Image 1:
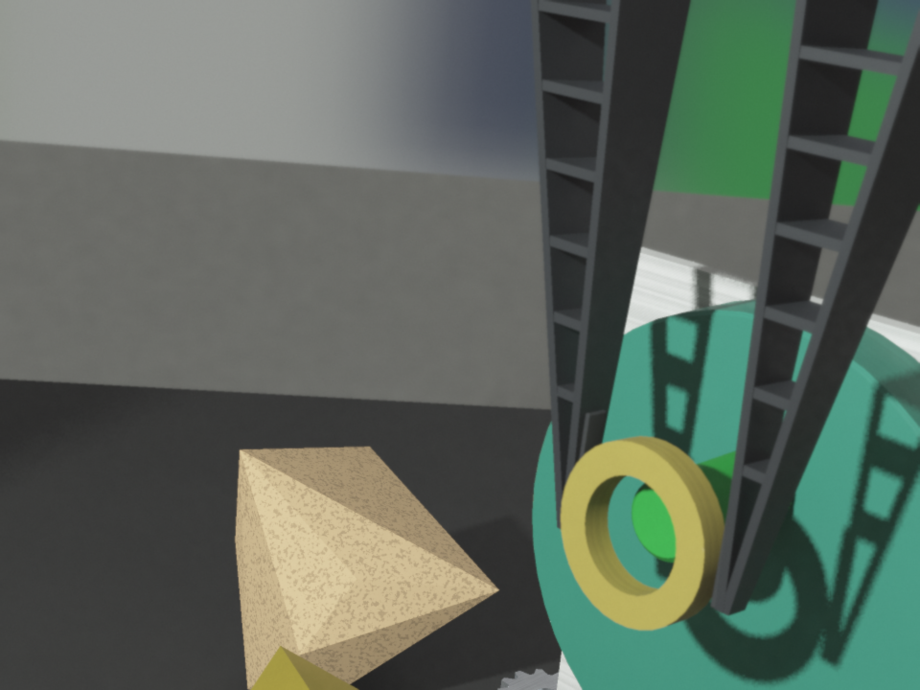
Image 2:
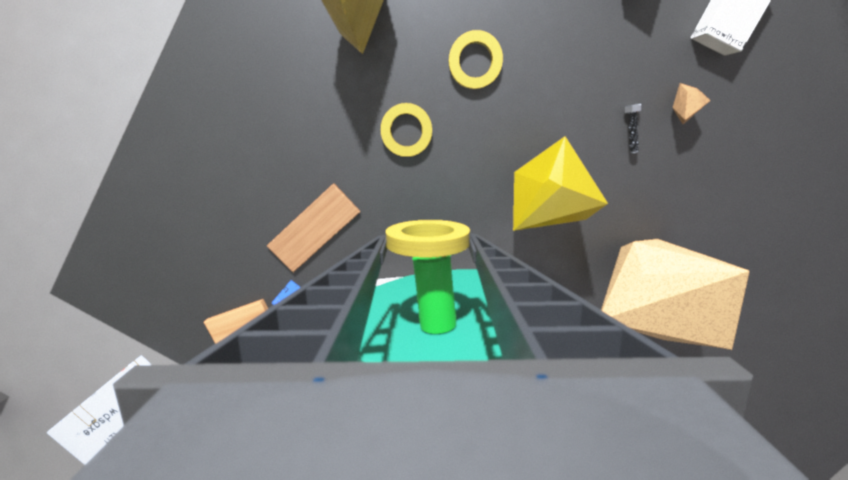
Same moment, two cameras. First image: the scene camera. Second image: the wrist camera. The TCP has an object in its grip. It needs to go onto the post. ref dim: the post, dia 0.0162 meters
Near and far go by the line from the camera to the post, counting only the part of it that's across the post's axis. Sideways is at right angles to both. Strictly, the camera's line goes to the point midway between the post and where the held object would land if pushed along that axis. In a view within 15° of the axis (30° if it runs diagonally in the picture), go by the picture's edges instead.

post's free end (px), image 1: (662, 521)
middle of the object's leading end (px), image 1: (652, 529)
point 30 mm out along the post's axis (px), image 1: (558, 560)
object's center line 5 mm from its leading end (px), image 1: (634, 534)
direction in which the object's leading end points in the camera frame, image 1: [0.74, -0.10, 0.66]
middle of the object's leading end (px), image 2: (427, 244)
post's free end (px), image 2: (431, 254)
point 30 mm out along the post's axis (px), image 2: (424, 183)
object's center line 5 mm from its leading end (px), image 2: (427, 233)
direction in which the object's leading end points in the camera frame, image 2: [0.02, 0.96, 0.28]
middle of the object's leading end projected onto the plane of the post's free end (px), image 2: (428, 254)
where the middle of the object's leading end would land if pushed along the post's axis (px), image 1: (666, 524)

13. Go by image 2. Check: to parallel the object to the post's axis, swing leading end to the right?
yes

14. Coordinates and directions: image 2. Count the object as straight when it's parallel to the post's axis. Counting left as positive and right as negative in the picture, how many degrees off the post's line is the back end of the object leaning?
-5°

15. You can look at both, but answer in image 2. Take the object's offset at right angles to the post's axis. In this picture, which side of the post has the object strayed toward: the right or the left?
It has strayed toward the left.

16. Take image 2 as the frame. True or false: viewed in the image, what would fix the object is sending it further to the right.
True

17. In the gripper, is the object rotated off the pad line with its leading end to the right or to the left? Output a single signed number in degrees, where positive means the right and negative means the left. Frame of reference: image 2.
0

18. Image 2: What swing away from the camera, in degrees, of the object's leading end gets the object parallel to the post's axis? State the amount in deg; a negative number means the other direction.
-2

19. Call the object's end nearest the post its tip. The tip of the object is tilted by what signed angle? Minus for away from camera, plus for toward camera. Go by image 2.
-2°
